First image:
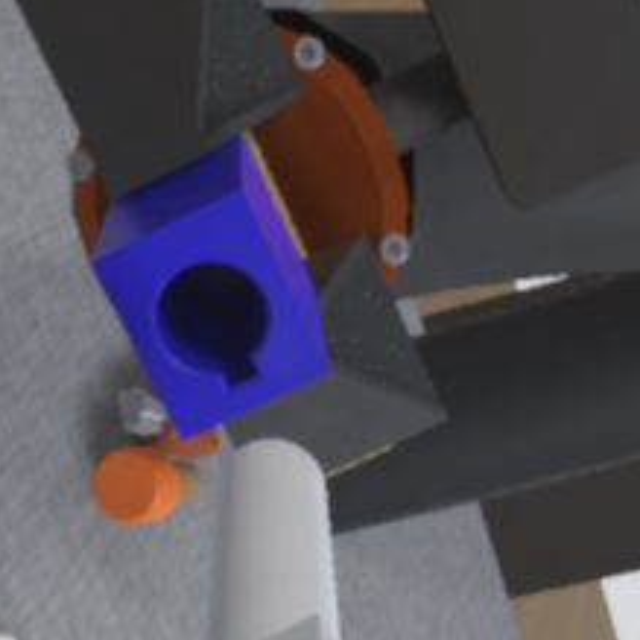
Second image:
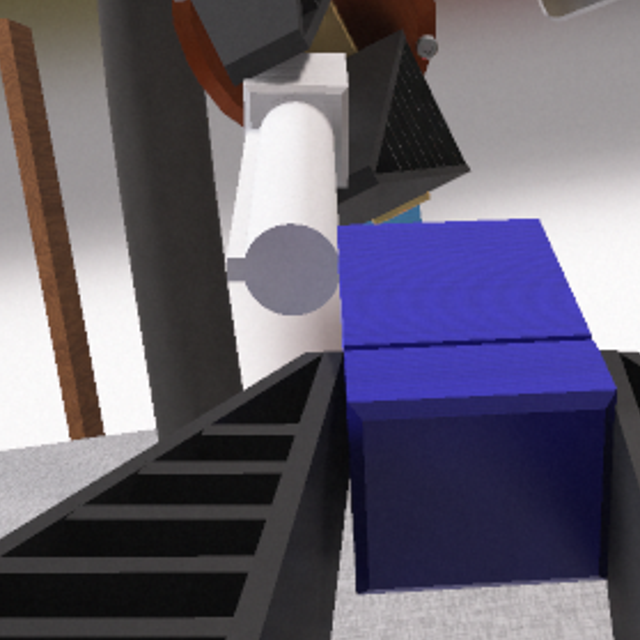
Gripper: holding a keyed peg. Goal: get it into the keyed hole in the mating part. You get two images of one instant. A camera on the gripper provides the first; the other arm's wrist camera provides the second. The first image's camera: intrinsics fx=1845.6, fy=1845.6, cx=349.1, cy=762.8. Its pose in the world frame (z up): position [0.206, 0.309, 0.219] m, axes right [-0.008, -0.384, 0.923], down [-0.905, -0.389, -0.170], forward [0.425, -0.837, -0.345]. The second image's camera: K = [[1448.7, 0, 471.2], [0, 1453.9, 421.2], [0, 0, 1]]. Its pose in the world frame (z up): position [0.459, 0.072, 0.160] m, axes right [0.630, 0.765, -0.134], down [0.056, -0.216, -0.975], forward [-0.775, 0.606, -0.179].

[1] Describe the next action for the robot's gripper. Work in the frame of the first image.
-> Turn the keyed peg 3 degrees clockwise, as seen from its rear end. Shift the keyed peg 5.9 mm left and 15.0 mm up in the image. Then guide it straight in.
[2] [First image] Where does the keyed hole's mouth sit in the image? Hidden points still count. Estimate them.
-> [211, 318]
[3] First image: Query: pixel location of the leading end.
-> [270, 492]
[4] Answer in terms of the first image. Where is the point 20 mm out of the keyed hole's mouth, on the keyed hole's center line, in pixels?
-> [208, 364]
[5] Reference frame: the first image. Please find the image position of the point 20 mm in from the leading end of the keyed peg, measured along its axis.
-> [271, 557]
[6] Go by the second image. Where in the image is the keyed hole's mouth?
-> [439, 300]
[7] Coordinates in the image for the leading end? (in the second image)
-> [292, 270]
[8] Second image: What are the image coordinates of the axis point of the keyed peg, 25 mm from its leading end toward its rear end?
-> [294, 206]
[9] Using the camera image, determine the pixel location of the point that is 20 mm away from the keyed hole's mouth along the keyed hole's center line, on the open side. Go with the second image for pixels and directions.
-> [425, 240]
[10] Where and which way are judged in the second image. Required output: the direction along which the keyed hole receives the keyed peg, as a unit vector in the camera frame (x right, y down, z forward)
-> [0.10, 0.44, -0.89]
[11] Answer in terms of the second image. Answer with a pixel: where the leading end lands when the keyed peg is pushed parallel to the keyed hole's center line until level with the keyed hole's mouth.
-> [291, 314]
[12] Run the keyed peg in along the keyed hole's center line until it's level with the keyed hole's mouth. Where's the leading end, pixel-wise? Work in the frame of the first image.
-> [268, 453]
